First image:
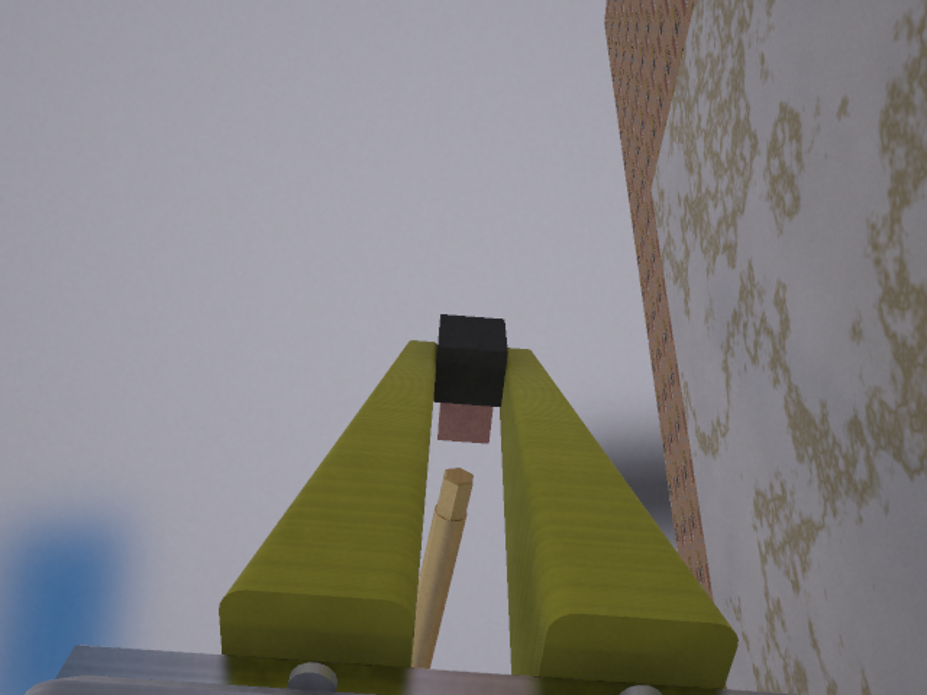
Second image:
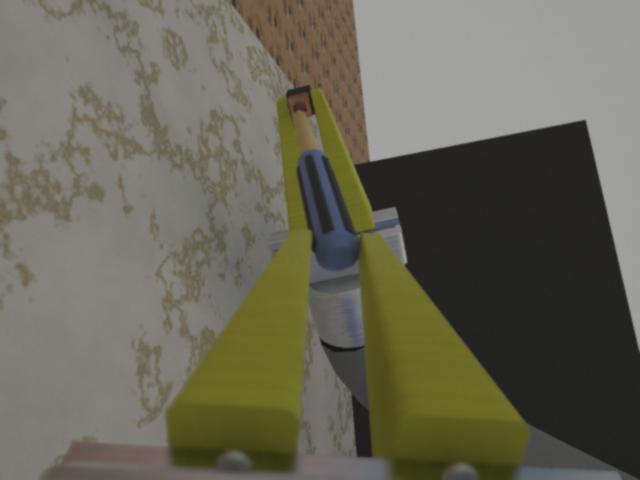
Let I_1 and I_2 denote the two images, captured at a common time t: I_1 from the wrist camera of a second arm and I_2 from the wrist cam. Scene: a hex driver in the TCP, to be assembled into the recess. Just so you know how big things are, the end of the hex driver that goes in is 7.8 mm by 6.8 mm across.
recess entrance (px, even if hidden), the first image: (463, 426)
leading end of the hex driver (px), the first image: (459, 475)
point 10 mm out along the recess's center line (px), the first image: (459, 462)
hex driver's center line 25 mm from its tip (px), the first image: (439, 562)
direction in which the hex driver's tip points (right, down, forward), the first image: [0.20, -0.92, -0.35]
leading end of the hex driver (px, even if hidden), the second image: (299, 116)
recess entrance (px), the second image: (299, 108)
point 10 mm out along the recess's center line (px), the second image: (299, 112)
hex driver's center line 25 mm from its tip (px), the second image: (303, 131)
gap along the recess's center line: 12.2 mm
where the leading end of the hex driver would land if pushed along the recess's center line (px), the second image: (300, 111)
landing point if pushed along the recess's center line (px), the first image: (463, 431)
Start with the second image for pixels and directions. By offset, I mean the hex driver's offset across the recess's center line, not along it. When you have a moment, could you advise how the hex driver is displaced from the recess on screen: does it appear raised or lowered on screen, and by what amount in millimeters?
Lowered, 1.9 mm
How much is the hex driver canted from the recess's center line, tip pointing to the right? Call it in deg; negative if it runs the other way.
-7.8
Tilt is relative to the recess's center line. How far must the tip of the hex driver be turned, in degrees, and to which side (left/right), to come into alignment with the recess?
7.8 degrees, right
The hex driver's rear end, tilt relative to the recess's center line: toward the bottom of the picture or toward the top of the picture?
down
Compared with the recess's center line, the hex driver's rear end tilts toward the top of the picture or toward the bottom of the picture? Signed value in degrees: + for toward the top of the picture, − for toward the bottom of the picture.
-4.0
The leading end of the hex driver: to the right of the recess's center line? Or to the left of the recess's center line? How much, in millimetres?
0.4 mm right
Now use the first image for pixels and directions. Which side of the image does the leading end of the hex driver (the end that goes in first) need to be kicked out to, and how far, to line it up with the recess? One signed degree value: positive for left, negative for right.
6.3°
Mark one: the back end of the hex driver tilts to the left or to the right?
left
